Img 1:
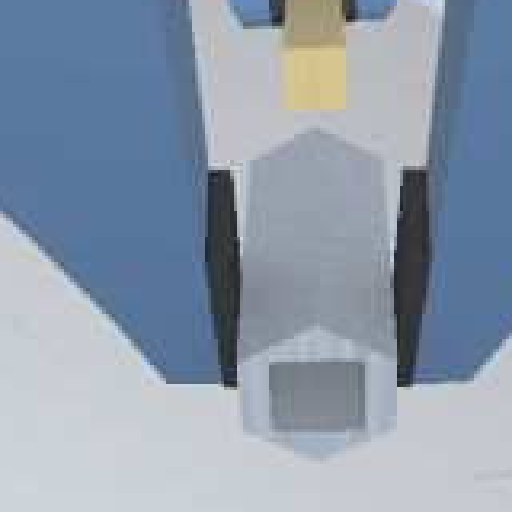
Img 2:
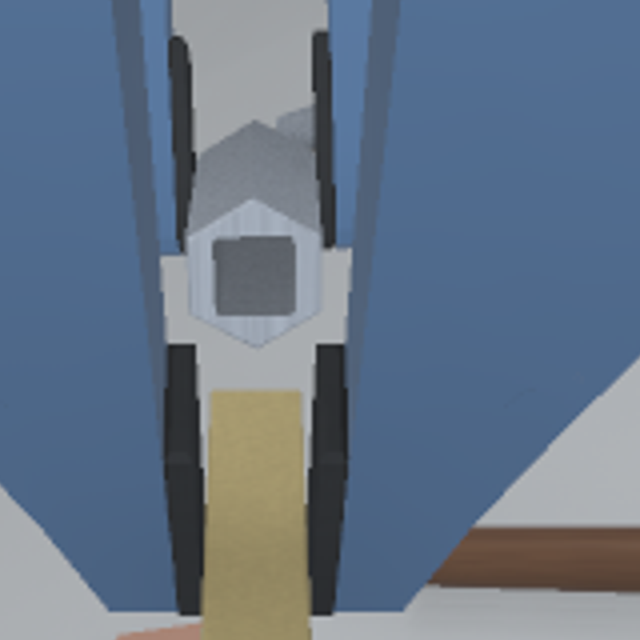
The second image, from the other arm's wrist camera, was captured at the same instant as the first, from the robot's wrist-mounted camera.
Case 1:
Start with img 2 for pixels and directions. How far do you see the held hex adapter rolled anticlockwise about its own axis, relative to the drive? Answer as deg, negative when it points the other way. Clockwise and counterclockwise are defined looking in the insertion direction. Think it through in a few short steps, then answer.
Across its leading end, its midline runs from (187, 278) to (322, 275)
Matched to the drive, that would run from (187, 276) to (322, 277)
So it's rolled about 2° clockwise
Answer: -2
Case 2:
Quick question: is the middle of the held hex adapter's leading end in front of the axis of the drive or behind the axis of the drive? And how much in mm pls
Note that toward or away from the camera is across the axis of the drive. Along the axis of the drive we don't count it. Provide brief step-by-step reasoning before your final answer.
Img 2: leading end at (254, 276), drive at (256, 428)
Img 1: leading end at (317, 191), drive at (314, 79)
Let g be the gap along the axis, d the offset away from img 2's camera, and s the offset to the right in img 2
s ≈ -0.1 mm
In img 2 it looks 12.4 mm out along the axis: 0.55 g - 0.83 d = 12.4
In img 1 it looks 9.3 mm out along the axis: 0.32 g + 0.95 d + 0.05 s = 9.3
Solving: g = 24.7 mm, d = 1.5 mm
Answer: 1.5 mm behind
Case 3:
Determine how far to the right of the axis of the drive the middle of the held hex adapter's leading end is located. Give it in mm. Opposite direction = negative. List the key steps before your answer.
Leading end at (254, 276), drive at (256, 428)
Gap along the axis ≈ 24.6 mm
Pushed straight on, it lands at (254, 445)
Its miss has a component of 1.5 px to the left
Scale that way ≈ 14.14 px/mm
Offset = 1.5 / 14.14 = 0.1 mm
Answer: -0.1
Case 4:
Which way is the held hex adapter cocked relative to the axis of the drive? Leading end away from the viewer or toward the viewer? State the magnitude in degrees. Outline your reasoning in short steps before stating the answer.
Leading end at (254, 276)
20 mm back along its center line: (256, 206)
If it were straight, that would be at (254, 171)
The difference has a component of 33.6 px away from the viewer
At about 10.15 px/mm, that's 33.6 / 10.15 = 3.3 mm
Its tail end leans asin(3.3 / 20) = 9° that way, so its leading end points toward the viewer
Answer: 9° toward
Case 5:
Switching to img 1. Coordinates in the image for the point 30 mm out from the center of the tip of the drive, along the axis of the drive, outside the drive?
(314, 201)
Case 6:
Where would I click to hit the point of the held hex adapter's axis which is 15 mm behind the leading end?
(317, 299)
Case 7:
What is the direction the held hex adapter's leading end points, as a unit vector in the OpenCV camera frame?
[0.03, -0.68, 0.73]
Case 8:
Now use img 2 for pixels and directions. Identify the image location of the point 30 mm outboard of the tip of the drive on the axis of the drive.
(256, 230)
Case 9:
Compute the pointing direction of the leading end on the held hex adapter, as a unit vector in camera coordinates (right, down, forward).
[-0.01, 0.52, -0.85]
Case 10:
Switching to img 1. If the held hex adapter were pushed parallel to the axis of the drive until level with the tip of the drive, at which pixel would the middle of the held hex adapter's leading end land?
(316, 92)
